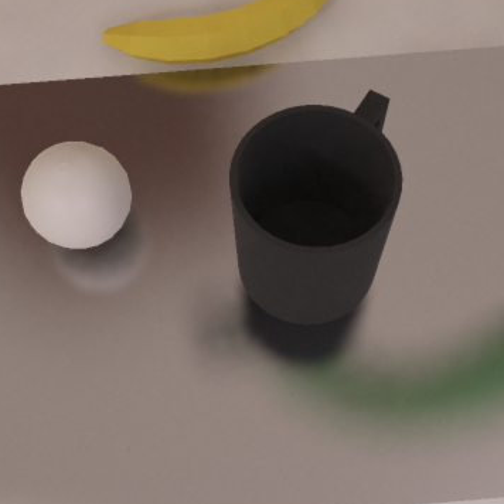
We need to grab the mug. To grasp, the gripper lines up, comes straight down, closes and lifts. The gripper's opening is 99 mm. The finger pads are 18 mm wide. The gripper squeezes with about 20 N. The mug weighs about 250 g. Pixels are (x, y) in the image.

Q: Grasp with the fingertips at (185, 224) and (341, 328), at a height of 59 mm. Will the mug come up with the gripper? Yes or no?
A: No
